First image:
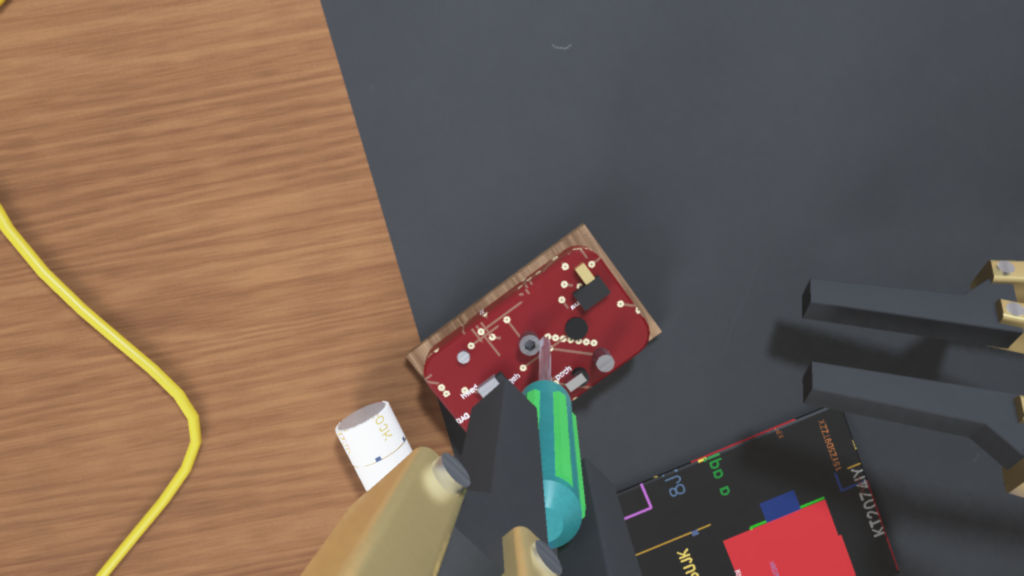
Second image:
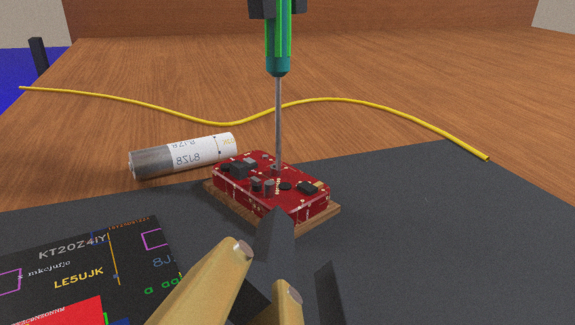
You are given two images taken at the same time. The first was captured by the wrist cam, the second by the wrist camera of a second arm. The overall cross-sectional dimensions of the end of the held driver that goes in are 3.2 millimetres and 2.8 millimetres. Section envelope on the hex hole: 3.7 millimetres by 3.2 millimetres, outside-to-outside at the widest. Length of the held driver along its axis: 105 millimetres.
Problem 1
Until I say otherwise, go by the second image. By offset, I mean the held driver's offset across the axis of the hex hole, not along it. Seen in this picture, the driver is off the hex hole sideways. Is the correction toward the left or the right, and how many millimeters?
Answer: Toward the left, 2 mm
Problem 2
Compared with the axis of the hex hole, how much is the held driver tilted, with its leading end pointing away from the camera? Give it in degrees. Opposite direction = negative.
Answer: -5
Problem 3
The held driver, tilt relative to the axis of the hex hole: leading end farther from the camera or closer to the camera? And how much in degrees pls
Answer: Closer, 5°
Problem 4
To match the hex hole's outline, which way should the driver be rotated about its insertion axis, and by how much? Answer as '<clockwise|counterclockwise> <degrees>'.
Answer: clockwise 12
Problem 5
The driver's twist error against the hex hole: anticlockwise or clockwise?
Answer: The twist error is anticlockwise.
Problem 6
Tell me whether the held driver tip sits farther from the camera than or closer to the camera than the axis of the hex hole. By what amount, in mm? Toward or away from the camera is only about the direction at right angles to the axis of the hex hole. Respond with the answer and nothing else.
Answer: Closer, 4 mm
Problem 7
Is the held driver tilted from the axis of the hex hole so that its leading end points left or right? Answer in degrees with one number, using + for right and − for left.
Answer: 1
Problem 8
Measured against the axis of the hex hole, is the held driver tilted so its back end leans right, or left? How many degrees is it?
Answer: Left, 1°
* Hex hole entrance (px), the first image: (530, 345)
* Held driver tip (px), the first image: (545, 341)
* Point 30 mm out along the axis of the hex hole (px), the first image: (538, 376)
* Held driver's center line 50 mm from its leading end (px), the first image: (544, 400)
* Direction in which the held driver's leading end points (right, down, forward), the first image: [0.05, -0.20, 0.98]
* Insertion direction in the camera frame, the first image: [-0.05, -0.19, 0.98]
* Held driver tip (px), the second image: (278, 169)
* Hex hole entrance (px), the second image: (275, 166)
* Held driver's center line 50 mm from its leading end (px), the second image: (278, 77)
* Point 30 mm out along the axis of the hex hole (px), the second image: (275, 115)
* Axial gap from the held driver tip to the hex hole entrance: 0 mm
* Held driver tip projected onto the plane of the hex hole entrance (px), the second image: (278, 170)
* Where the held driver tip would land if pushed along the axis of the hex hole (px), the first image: (545, 341)
